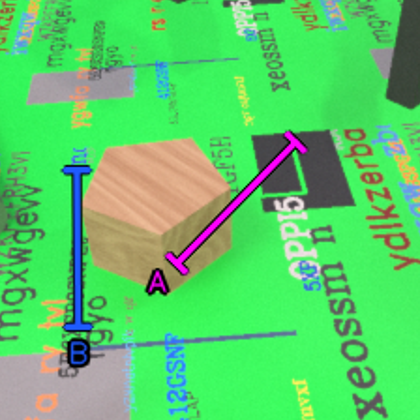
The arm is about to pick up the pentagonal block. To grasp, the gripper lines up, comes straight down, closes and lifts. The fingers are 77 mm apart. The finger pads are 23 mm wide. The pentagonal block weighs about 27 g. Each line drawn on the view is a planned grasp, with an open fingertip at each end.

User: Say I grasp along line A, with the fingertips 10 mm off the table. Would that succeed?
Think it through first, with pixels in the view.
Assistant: Open fingertips: (176, 263) and (295, 142)
Way in: a finger hits the pentagonal block at (175, 225).
Answer: No
